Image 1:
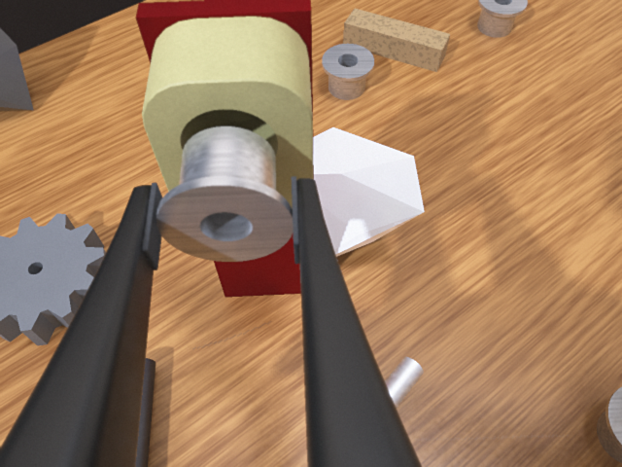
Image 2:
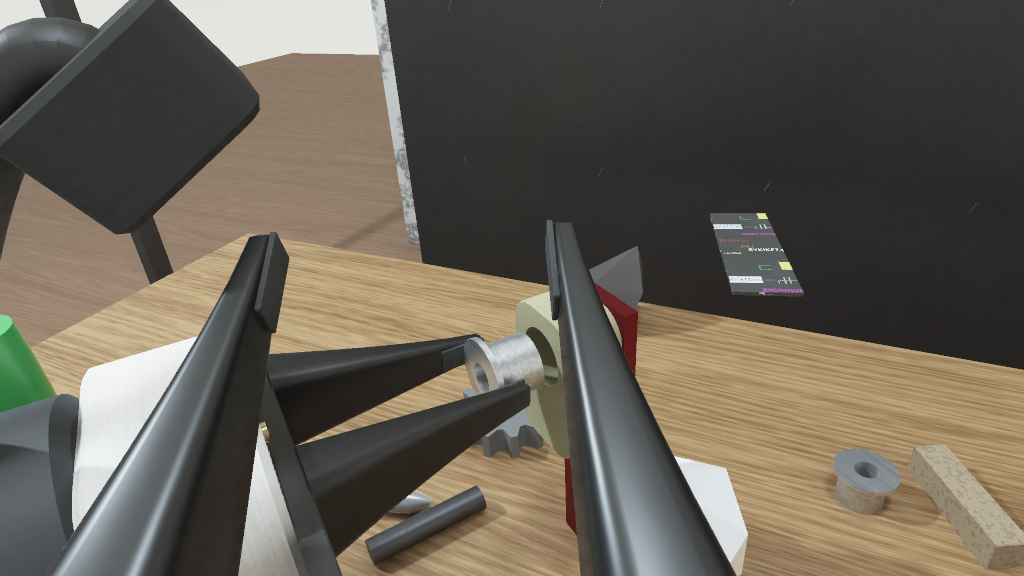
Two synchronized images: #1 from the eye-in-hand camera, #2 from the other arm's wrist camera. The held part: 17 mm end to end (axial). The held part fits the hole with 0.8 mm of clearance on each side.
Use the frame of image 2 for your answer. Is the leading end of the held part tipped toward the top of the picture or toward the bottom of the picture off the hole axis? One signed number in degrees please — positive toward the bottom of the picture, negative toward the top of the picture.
0.0

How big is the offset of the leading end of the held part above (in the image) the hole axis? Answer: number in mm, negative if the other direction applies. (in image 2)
0.5
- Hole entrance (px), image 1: (229, 145)
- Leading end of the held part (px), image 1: (229, 159)
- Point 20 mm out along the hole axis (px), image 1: (226, 220)
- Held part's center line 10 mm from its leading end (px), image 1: (227, 197)
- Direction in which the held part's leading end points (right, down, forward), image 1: [-0.05, -0.83, 0.55]
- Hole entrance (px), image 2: (540, 357)
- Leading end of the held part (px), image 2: (528, 360)
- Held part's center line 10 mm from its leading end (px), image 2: (502, 370)
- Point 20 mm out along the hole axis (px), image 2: (487, 377)
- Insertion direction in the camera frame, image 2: [0.87, -0.29, 0.40]
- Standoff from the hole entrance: 4.9 mm
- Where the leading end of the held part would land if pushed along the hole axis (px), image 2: (541, 355)
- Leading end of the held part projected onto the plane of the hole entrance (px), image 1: (230, 142)
